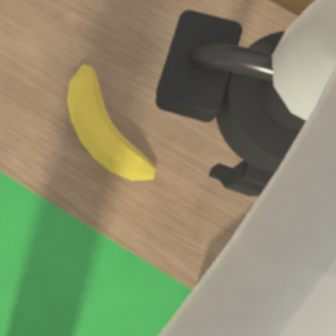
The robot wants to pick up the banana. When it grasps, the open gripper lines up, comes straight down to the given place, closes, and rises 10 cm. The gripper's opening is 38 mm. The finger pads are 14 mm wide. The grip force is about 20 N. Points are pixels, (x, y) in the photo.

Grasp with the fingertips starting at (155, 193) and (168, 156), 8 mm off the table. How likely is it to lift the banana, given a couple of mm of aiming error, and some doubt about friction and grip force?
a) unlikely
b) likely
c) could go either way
a
